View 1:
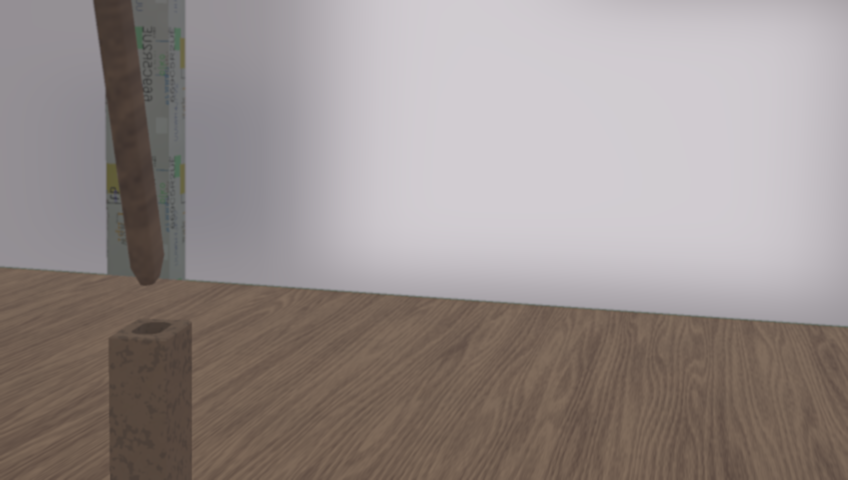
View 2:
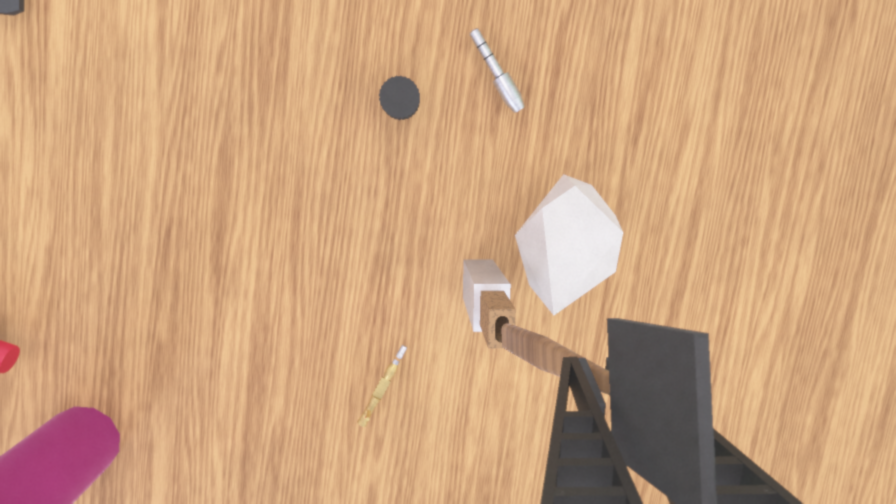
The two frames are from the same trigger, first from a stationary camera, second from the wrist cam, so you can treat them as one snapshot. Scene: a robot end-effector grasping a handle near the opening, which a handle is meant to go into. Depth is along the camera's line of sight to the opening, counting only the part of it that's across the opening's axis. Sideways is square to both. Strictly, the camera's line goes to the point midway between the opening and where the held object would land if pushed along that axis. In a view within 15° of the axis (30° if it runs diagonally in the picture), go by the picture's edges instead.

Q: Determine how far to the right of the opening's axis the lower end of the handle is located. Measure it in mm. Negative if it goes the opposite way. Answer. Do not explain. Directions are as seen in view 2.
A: 0.3
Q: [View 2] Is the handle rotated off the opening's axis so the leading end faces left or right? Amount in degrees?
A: 8.0 degrees left
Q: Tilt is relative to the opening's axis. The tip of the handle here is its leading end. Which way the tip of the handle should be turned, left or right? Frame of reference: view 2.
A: It should be turned to the right.
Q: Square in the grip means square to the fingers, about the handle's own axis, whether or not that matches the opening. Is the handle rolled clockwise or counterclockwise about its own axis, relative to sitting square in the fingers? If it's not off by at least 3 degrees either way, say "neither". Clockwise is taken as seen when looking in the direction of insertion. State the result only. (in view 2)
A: neither
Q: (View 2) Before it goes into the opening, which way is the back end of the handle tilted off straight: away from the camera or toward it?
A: The back end is tilted 8.8° toward the camera.
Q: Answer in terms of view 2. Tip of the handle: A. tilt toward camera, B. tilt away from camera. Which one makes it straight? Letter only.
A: A
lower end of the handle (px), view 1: [150, 279]
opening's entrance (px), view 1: [151, 328]
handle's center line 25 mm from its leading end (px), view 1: [134, 161]
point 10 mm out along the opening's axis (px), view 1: [151, 279]
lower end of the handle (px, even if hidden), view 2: [505, 335]
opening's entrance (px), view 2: [502, 329]
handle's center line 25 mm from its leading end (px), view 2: [519, 341]
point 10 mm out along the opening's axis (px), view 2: [505, 336]
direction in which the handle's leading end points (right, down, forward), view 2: [-0.12, 0.05, 0.99]
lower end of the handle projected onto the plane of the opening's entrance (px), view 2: [502, 329]
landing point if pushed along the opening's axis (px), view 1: [150, 328]
